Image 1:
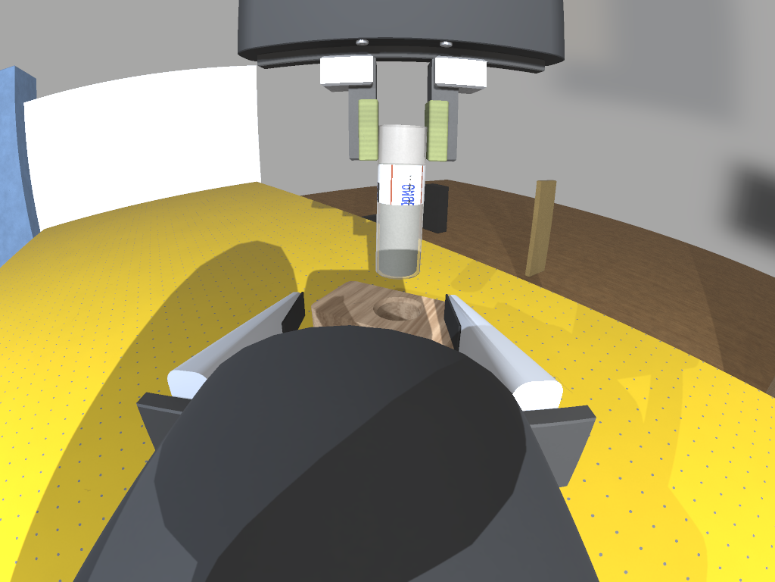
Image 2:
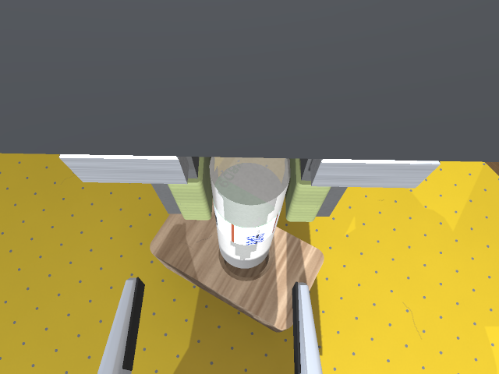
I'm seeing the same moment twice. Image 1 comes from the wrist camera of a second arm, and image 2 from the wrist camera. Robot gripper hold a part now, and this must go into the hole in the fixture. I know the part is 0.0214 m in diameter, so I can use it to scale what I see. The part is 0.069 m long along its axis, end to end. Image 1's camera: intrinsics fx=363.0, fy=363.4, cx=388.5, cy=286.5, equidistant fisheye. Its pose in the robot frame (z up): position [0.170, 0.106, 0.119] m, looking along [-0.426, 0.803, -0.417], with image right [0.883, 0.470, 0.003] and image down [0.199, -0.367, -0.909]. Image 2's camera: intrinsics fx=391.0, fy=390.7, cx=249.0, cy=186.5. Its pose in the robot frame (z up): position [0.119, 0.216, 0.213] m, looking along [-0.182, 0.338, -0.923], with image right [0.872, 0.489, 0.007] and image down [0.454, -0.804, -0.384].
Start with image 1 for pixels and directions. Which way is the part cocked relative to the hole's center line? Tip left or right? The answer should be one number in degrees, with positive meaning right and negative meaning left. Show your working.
Tip at [397, 272]
50 mm back along its center line: [401, 167]
If it were straight, that would be at [398, 167]
The difference has a component of 2.8 px right
At about 2.25 px/mm, that's 2.8 / 2.25 = 1.2 mm
Its upper end leans asin(1.2 / 50) = 1° that way, so its tip points left
So: -1

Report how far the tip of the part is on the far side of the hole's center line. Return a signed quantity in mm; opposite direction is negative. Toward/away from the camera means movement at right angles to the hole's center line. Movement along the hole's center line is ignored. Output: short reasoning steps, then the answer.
Image 1: tip at [397, 272], hole at [398, 308]
Image 2: tip at [244, 243], hole at [246, 253]
Let g be the gap along the axis, d the offset away from image 1's camera, and s the offset to the right in image 1
s ≈ -0.7 mm
In image 1 it looks 17.3 mm out along the axis: 0.88 g + 0.47 d = 17.3
In image 2 it looks 3.8 mm out along the axis: 0.22 g + 0.97 d - 0.05 s = 3.8
Solving: g = 20.0 mm, d = -0.7 mm
So: -0.7

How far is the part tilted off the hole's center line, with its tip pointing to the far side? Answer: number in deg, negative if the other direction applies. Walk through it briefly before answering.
If it were straight, the part would be seen about 68° from end-on
It's seen about 70° from end-on
Its upper end leans 70 - 68 = 2° to the far side, so its tip points to the near side
So: -2
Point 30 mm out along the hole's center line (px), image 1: [399, 252]
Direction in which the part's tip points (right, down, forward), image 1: [-0.03, 0.93, 0.38]
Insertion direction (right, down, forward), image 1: [0.00, 0.91, 0.42]
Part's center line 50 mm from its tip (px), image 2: [248, 196]
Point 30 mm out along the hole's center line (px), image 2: [246, 235]
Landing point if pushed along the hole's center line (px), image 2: [244, 254]
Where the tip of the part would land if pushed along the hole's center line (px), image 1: [397, 308]

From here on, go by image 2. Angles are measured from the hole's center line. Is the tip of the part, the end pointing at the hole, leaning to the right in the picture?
No

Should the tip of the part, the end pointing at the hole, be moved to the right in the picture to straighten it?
Yes
